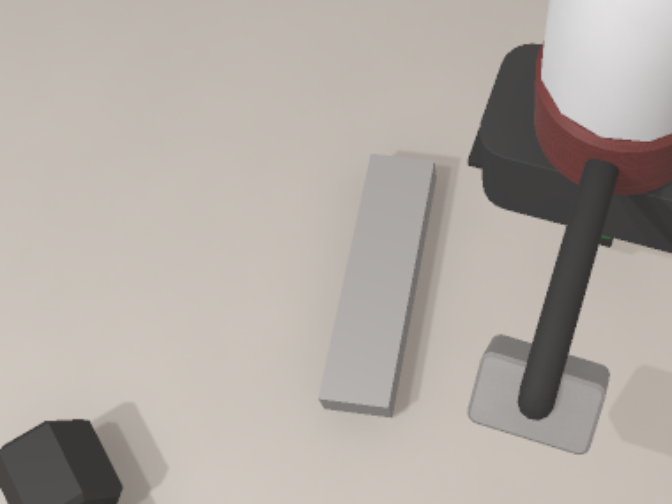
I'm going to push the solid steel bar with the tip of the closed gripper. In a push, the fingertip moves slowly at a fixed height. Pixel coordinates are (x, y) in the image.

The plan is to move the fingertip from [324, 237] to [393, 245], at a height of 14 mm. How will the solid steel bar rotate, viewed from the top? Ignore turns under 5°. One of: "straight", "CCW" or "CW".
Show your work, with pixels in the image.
In the image, it goes mostly right.
The center of mass is at [381, 280].
The push's line passes above the center of mass.
Pushing right, above the center of mass, turns it clockwise.
Answer: CW
